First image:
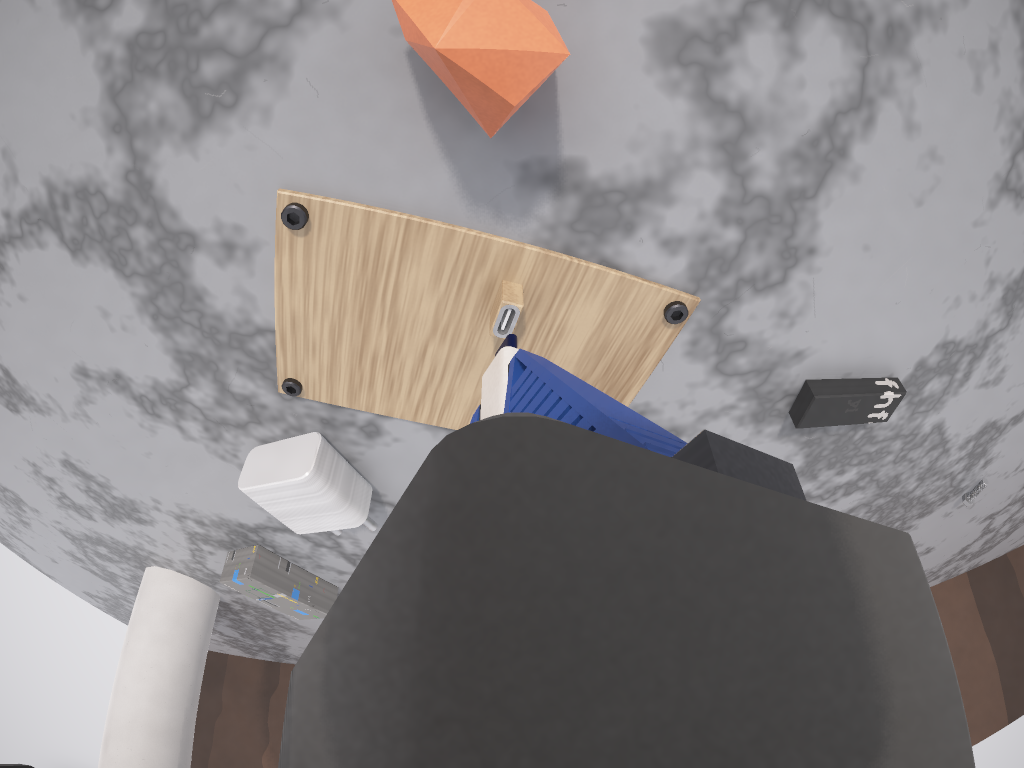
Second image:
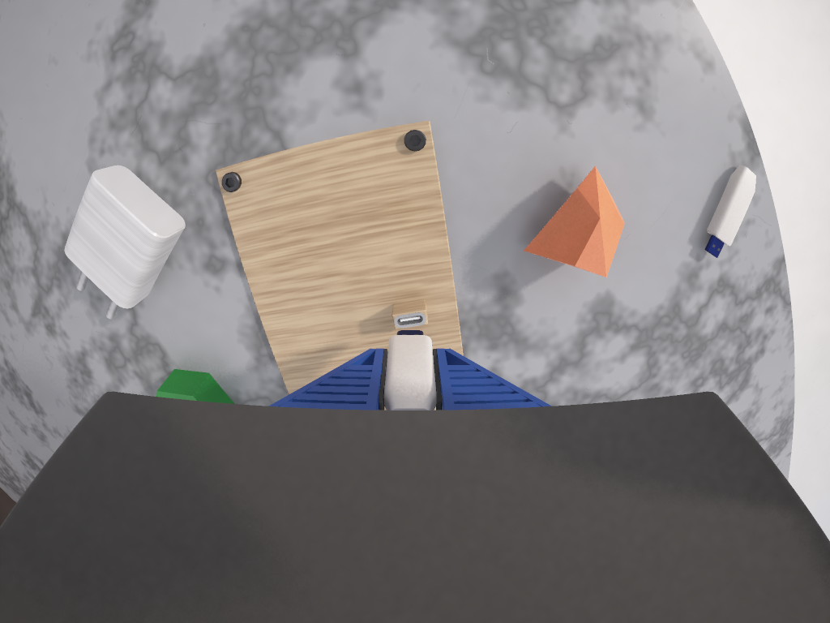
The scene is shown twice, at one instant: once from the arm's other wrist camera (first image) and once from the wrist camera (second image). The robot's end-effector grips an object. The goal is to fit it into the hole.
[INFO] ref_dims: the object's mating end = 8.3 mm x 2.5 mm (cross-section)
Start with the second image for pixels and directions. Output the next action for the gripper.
Turn the object 10° anticlockwise, as seen from its back end. Then guide it straight in.
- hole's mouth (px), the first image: x=506, y=321
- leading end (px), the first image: x=506, y=345
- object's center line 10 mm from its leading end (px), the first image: x=506, y=376
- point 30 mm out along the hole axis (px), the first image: x=506, y=415
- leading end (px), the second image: x=410, y=333
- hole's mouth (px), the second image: x=410, y=320
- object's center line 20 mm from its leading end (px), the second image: x=410, y=369
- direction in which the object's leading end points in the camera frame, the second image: [0.00, -0.44, 0.90]
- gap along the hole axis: 9.0 mm
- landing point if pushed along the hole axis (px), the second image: x=410, y=320
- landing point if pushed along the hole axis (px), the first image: x=506, y=321
